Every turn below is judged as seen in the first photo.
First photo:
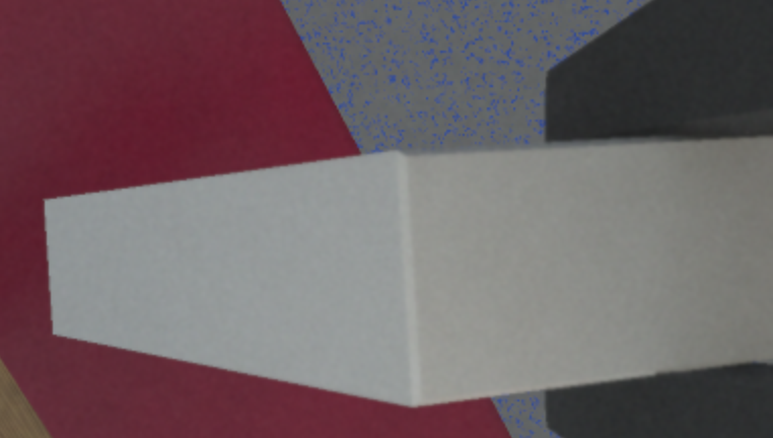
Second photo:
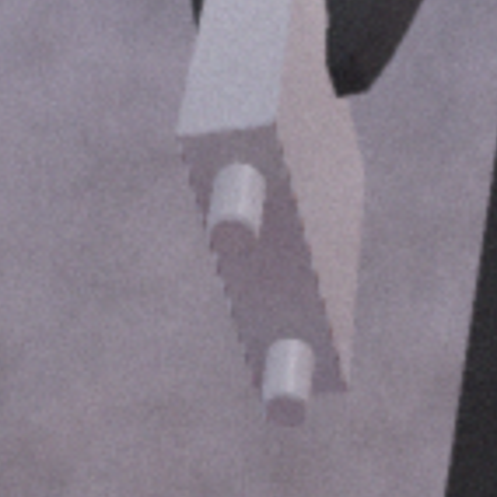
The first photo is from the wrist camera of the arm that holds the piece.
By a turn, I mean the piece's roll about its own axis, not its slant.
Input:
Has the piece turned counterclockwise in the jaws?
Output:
Yes
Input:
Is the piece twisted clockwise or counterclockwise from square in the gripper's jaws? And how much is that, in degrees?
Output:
Counterclockwise, 4°
